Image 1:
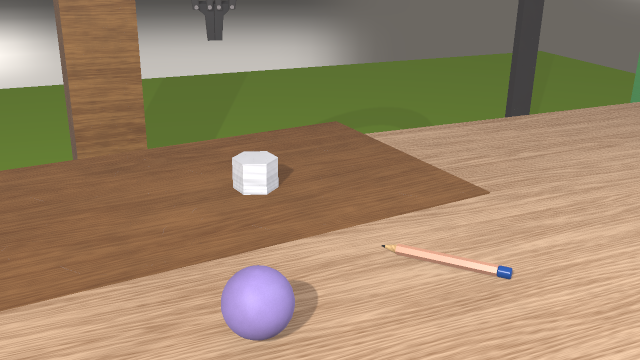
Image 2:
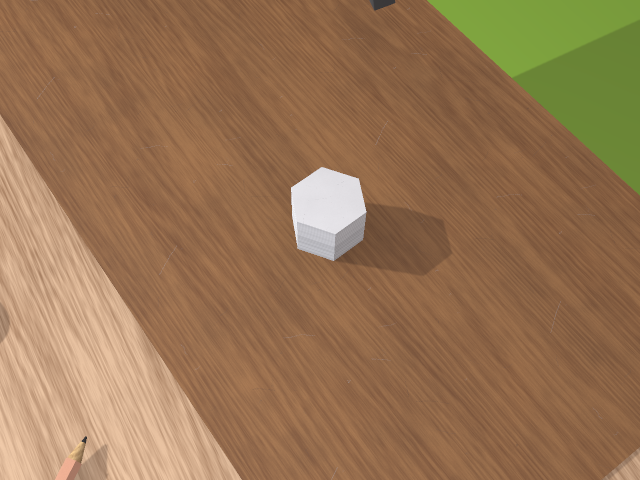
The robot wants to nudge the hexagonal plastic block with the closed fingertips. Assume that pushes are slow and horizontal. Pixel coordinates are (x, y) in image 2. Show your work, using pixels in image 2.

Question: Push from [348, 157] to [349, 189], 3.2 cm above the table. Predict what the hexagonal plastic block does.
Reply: Center of mass: [327, 214]
Looking along the push, its line passes 1.5 cm left of the center of mass.
Pushing on the left turns it clockwise.
Answer: It slides, and turns clockwise by about 20° (seen from above).
